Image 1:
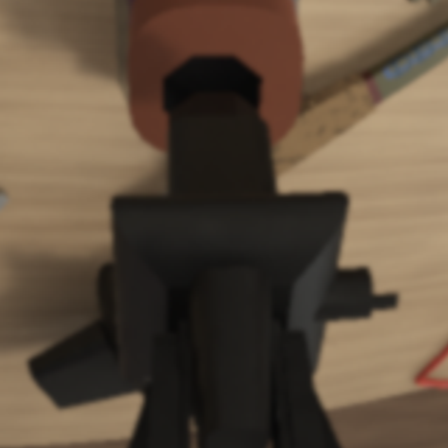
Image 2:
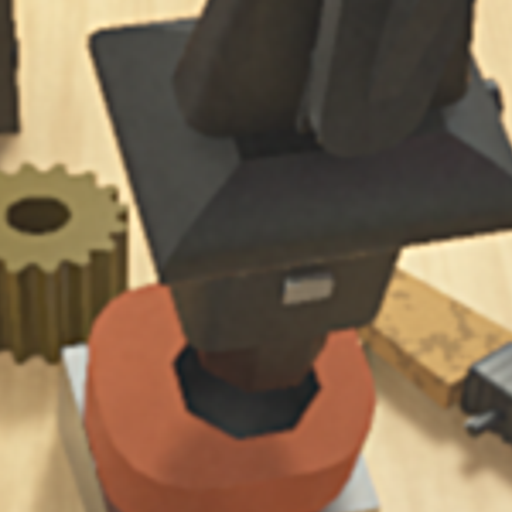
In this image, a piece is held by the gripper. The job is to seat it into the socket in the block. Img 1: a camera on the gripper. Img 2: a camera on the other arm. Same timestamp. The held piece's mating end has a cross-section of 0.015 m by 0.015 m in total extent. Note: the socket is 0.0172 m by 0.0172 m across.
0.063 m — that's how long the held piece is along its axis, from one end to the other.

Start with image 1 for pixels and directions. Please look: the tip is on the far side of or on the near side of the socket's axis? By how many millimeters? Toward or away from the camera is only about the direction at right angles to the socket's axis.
0.0 mm

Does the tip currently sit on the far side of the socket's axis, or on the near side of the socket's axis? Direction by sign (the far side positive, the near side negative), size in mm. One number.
0.0

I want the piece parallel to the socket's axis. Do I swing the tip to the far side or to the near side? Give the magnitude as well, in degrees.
0°

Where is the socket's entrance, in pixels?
(212, 94)

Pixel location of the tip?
(214, 124)

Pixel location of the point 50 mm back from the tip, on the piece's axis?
(229, 377)

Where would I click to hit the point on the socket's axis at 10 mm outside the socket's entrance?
(214, 132)

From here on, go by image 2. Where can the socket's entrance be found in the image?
(246, 375)

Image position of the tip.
(256, 337)

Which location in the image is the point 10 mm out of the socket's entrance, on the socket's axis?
(258, 329)

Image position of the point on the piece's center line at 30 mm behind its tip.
(299, 170)

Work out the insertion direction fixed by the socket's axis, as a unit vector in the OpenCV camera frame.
[-0.08, 0.45, 0.89]

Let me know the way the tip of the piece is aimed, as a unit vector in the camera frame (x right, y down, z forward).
[-0.08, 0.45, 0.89]

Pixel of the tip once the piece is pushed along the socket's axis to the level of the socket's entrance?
(246, 375)

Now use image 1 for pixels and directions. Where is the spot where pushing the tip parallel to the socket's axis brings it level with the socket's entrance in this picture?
(212, 94)
